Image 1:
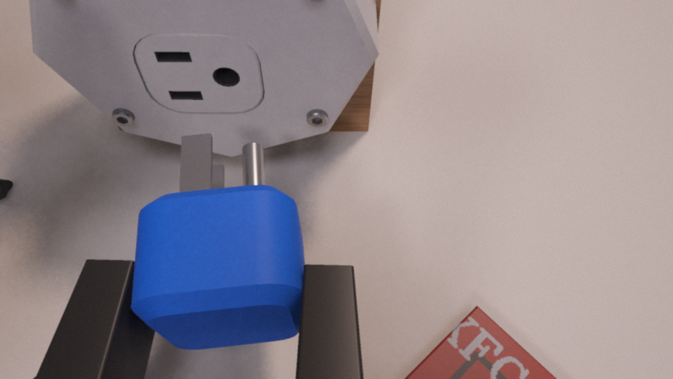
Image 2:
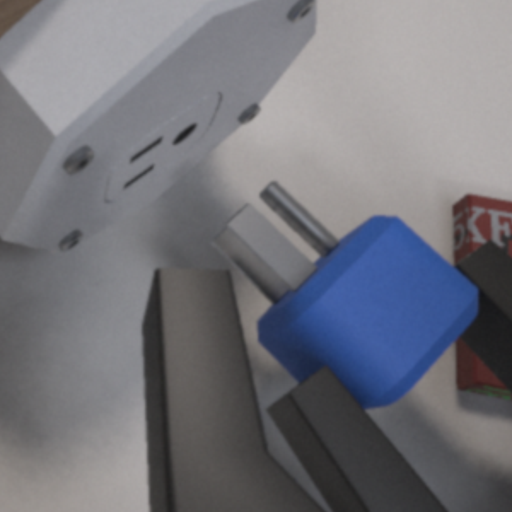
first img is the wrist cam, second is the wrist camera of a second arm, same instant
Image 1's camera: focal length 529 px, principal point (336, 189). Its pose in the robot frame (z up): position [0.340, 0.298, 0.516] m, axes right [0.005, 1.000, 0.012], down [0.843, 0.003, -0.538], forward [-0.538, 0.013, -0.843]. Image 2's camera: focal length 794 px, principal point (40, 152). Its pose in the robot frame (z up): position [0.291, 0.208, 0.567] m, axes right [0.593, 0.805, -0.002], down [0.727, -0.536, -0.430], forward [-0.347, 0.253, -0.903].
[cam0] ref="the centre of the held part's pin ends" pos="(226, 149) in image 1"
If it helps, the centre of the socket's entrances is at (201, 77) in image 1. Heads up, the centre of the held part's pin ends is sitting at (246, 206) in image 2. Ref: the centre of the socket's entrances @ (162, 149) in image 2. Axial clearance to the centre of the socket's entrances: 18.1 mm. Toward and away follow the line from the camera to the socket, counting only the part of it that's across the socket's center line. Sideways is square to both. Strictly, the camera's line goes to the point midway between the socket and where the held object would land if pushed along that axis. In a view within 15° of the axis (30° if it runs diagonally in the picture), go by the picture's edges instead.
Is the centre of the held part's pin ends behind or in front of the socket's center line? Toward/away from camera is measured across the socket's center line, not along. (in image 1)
Behind
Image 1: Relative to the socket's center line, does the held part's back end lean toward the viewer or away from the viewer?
Away
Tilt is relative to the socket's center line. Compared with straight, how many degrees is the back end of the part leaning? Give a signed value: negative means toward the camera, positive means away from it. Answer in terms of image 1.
+2°
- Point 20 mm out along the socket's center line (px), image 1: (189, 144)
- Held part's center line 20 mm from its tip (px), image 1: (227, 229)
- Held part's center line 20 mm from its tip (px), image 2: (322, 279)
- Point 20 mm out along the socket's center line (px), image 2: (230, 225)
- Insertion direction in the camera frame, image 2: [-0.59, -0.73, 0.35]
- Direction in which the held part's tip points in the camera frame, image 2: [-0.67, -0.69, 0.26]
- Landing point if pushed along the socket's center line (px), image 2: (186, 140)
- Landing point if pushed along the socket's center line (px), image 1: (234, 90)
